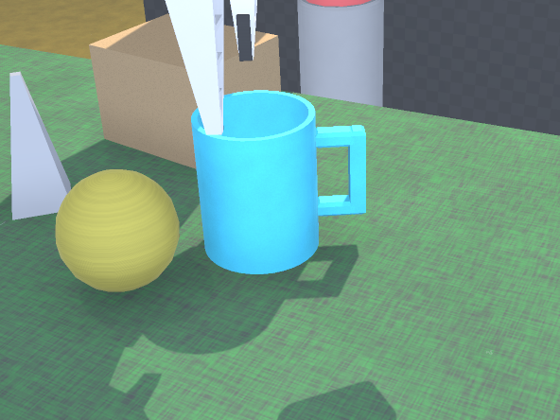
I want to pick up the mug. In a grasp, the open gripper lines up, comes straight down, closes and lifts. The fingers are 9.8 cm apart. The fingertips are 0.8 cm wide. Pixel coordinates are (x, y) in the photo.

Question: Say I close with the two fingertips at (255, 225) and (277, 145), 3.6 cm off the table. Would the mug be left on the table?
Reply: No.
